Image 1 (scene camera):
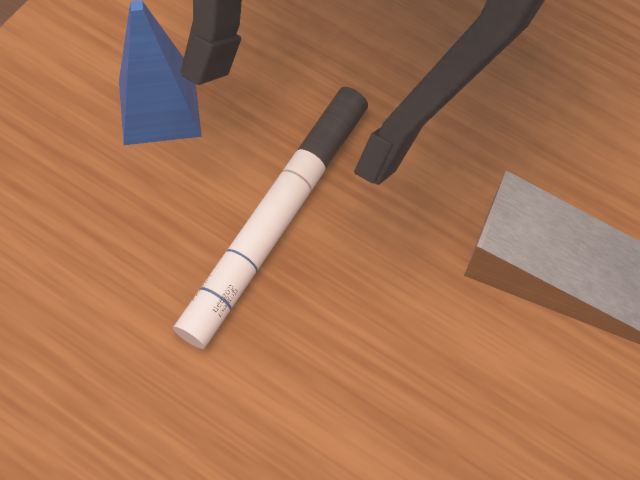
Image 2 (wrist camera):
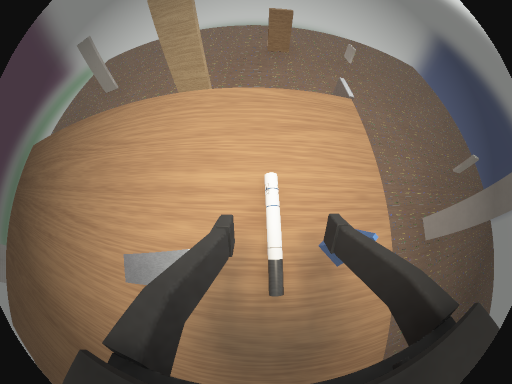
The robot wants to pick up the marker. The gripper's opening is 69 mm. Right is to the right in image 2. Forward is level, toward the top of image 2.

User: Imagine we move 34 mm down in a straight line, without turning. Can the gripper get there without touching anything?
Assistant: Yes
